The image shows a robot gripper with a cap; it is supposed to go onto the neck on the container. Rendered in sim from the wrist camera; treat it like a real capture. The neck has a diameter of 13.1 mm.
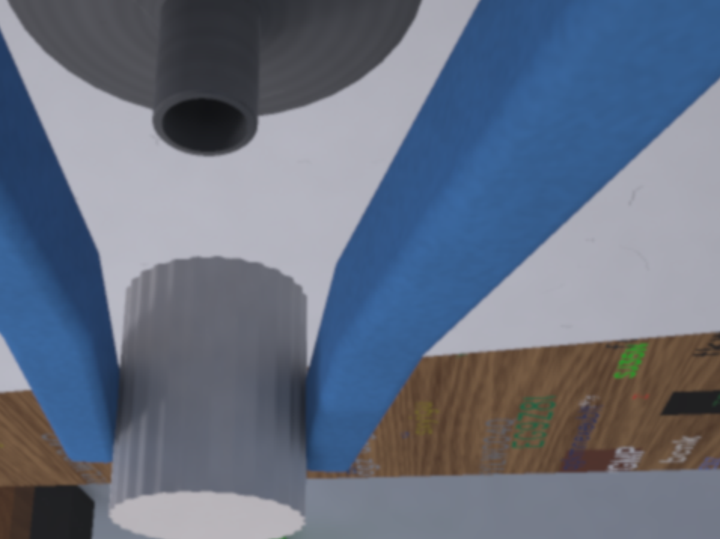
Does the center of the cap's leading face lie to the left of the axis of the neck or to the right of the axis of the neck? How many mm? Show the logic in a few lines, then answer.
Leading end at x=216, y=302, neck at x=205, y=126
Gap along the axis ≈ 27.1 mm
Pushed straight on, it lands at x=225, y=98
Its miss has a component of 18.8 px to the right
Scale that way ≈ 8.22 px/mm
Offset = 18.8 / 8.22 = 2.3 mm
Final answer: Right, 2.3 mm
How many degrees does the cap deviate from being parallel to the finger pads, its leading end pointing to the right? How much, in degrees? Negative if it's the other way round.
0
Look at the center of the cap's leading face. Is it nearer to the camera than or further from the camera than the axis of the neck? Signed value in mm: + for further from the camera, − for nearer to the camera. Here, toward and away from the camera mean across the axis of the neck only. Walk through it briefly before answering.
Leading end at x=216, y=302, neck at x=205, y=126
Gap along the axis ≈ 27.1 mm
Pushed straight on, it lands at x=225, y=98
Its miss has a component of 28.5 px nearer to the camera
Scale that way ≈ 5.2 px/mm
Offset = 28.5 / 5.2 = 5.5 mm
Final answer: -5.5
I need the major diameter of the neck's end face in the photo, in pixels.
105 px
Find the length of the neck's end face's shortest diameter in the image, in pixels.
65 px
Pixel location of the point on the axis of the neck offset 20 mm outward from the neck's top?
x=197, y=268
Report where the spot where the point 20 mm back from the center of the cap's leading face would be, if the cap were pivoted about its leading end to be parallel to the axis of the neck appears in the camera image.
x=209, y=474
